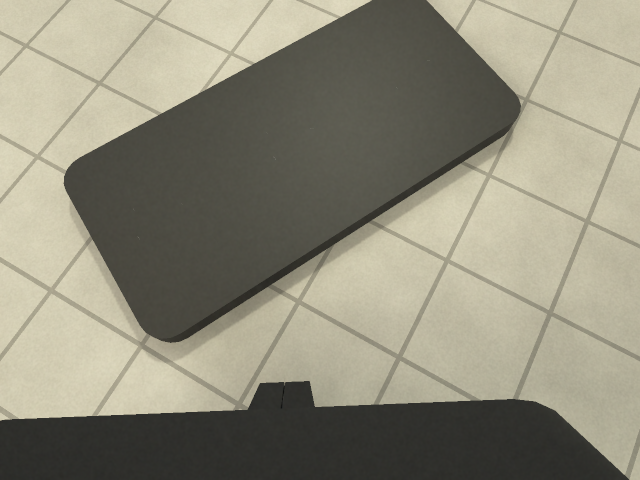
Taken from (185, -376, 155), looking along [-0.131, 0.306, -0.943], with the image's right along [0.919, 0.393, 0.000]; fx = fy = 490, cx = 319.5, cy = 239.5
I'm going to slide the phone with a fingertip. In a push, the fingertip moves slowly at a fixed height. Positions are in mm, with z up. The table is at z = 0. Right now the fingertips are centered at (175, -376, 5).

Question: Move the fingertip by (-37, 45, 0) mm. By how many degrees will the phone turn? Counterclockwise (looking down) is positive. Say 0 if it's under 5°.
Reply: -17

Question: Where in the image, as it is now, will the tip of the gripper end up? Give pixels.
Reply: (241, 220)

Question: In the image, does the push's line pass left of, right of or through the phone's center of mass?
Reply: Left of it

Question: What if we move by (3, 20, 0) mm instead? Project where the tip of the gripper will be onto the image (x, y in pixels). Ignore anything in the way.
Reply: (320, 339)

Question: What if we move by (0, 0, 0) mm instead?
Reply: (285, 398)

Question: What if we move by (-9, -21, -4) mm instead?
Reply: (227, 455)

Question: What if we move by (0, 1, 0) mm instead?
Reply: (286, 396)

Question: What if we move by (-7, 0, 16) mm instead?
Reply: (256, 385)
